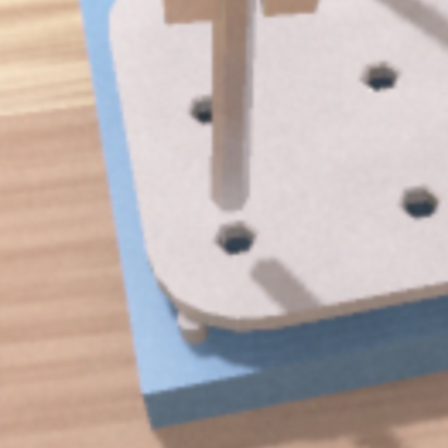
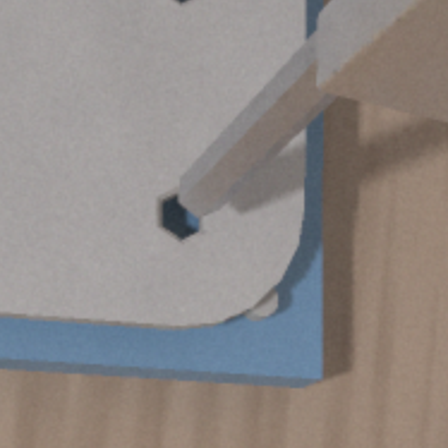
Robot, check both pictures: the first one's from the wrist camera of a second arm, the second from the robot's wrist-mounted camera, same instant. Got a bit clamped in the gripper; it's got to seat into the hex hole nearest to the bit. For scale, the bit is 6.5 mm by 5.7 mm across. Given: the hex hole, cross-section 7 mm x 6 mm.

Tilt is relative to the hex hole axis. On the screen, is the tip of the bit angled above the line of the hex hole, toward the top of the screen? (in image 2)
No
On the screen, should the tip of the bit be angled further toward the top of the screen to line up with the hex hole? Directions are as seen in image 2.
Yes
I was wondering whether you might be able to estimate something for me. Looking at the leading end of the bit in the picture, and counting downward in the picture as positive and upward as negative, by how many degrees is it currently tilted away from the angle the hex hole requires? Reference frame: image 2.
+5°
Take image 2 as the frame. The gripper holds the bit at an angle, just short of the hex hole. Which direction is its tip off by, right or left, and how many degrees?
Left, 7 degrees
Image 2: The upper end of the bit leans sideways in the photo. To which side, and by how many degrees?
Right, 7°
